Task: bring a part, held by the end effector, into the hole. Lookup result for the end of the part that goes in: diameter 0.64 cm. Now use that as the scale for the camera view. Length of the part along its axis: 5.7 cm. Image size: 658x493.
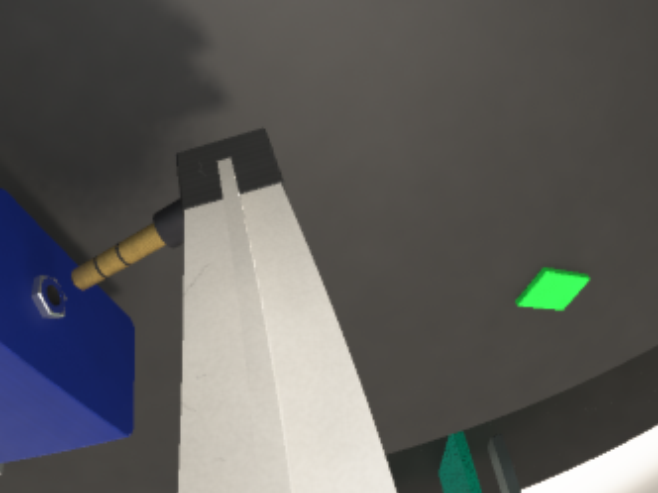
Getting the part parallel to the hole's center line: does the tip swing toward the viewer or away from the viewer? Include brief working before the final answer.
Tip at [77, 280]
30 mm back along its center line: [165, 230]
If it were straight, that would be at [175, 239]
The difference has a component of 4.1 px toward the viewer
At about 1.25 px/mm, that's 4.1 / 1.25 = 3.3 mm
Its back end leans asin(3.3 / 30) = 6° that way, so its tip points away from the viewer
So: Toward
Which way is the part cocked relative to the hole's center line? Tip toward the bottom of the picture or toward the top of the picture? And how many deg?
Down, 6°
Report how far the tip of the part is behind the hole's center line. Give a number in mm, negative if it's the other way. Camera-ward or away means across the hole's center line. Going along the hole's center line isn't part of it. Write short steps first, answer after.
Tip at [77, 280], hole at [53, 295]
Gap along the axis ≈ 11.4 mm
Pushed straight in, it lands at [44, 294]
Its miss has a component of 7.9 px toward the viewer
Scale that way ≈ 1.87 px/mm
Offset = 7.9 / 1.87 = 4.2 mm
So: -4.2
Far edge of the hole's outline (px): [58, 293]
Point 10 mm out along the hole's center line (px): [81, 284]
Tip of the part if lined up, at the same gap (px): [85, 282]
